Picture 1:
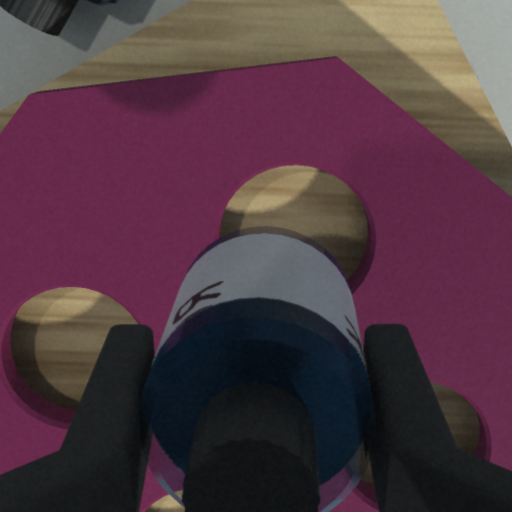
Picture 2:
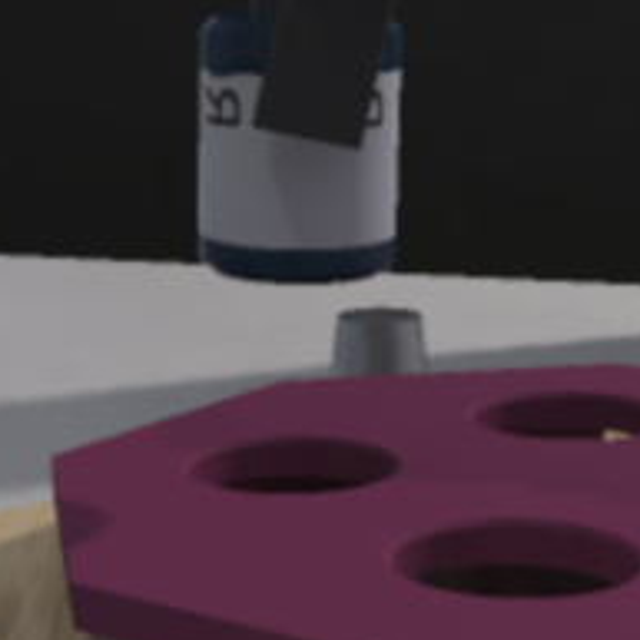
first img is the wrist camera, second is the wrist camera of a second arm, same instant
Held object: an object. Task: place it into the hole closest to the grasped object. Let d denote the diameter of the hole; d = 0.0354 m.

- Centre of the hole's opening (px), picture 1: (294, 241)
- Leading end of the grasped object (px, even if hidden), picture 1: (265, 304)
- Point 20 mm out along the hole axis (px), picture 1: (297, 271)
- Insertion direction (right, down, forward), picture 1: [0.02, -0.19, 0.98]
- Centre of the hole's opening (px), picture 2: (291, 463)
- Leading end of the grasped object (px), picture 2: (296, 268)
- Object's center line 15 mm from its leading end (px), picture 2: (297, 177)
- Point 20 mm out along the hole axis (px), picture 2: (289, 349)
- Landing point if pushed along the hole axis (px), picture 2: (299, 473)
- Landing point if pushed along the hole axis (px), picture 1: (267, 245)
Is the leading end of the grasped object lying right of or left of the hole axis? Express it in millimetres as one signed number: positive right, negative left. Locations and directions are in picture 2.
1
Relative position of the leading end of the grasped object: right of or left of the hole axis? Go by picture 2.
Right
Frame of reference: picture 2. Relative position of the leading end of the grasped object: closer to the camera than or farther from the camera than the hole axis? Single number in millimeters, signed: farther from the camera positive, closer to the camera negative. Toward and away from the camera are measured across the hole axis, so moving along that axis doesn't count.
-6
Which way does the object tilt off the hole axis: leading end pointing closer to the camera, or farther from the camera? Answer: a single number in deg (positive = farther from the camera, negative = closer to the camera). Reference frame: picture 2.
1
